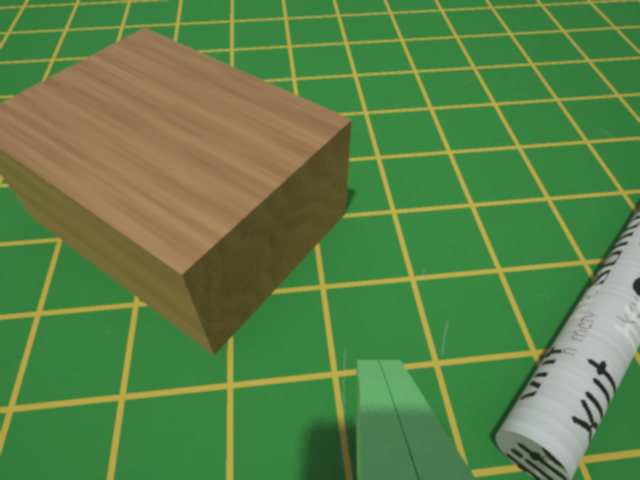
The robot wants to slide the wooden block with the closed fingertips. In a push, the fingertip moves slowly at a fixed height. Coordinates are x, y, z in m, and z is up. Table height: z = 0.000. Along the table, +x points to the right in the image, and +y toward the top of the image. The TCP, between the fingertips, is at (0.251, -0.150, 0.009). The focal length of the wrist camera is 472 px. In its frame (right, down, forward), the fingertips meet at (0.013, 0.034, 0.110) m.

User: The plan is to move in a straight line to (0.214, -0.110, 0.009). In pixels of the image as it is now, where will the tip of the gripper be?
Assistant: (235, 250)

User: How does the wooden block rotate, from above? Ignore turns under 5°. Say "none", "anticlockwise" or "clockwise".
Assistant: none
